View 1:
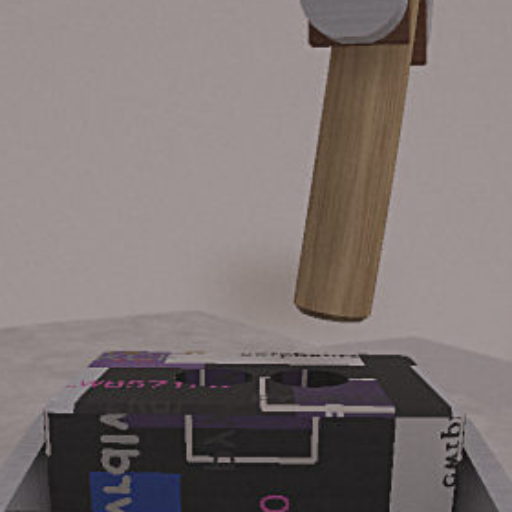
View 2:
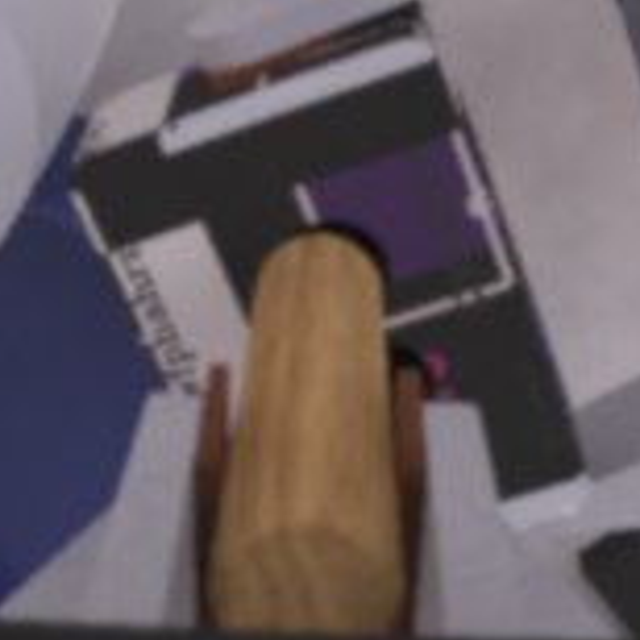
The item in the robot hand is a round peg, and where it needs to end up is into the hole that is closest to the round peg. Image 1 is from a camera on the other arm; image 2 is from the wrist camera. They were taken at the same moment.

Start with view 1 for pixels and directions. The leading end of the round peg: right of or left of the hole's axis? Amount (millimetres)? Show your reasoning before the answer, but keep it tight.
Leading end at (330, 315), hole at (309, 378)
Gap along the axis ≈ 11.5 mm
Pushed straight in, it lands at (328, 378)
Its miss has a component of 19.4 px right
Scale that way ≈ 5.51 px/mm
Offset = 19.4 / 5.51 = 3.5 mm
So: 3.5 mm right
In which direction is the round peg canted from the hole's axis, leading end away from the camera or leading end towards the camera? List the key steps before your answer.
If it were straight, the round peg would be seen about 82° from end-on
It's seen about 80° from end-on
Its tail end leans 82 - 80 = 2° towards the camera, so its leading end points away from the camera
So: Away
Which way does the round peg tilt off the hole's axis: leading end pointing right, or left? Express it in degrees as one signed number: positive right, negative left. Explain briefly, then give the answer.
Leading end at (330, 315)
30 mm back along its center line: (357, 148)
If it were straight, that would be at (334, 146)
The difference has a component of 22.6 px right
At about 5.75 px/mm, that's 22.6 / 5.75 = 3.9 mm
Its tail end leans asin(3.9 / 30) = 7° that way, so its leading end points left
So: -7
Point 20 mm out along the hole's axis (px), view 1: (312, 267)
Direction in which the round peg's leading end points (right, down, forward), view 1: [-0.14, 0.94, 0.30]
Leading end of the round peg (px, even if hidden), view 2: (318, 290)
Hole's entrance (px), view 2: (331, 275)
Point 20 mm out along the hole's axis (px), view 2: (330, 350)
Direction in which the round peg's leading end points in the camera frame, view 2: [0.01, -0.36, 0.93]
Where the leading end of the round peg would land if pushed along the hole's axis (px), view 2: (320, 250)
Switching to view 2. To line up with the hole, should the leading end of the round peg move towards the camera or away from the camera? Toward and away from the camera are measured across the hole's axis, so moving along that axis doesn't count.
Away
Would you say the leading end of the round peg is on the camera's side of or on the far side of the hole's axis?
Camera's side
